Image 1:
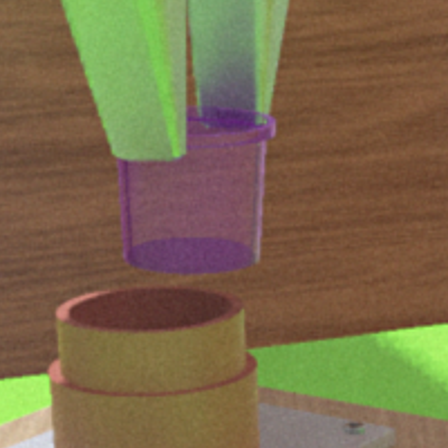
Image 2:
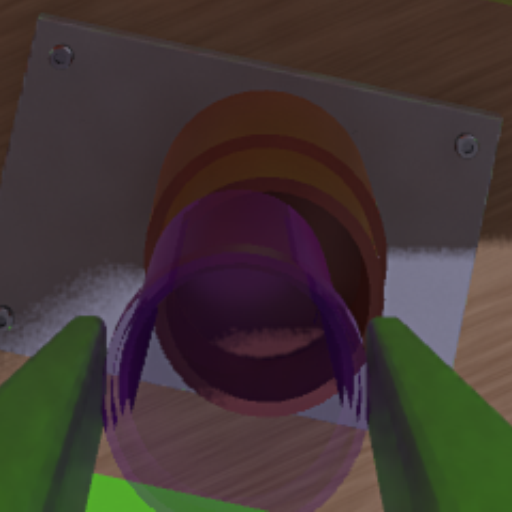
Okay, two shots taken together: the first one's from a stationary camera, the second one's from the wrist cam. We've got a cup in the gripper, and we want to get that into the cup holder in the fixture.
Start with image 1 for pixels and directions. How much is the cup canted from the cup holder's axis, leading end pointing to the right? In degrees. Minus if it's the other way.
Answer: -2.0
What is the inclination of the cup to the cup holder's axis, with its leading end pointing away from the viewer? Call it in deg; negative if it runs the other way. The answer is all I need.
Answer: 0.9
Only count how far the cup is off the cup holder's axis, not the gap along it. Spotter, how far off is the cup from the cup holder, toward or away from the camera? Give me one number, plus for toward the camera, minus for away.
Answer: -0.8 mm
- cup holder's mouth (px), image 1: [150, 308]
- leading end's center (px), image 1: [191, 257]
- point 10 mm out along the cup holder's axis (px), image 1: [147, 250]
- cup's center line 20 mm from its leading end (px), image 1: [191, 138]
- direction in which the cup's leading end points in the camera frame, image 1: [0.00, 0.93, 0.36]
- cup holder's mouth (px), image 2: [267, 296]
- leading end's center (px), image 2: [237, 282]
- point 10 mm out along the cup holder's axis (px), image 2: [269, 340]
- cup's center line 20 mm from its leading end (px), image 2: [236, 376]
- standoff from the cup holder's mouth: 8.4 mm
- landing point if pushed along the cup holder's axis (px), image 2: [238, 249]
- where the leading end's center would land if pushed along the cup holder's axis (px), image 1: [193, 305]
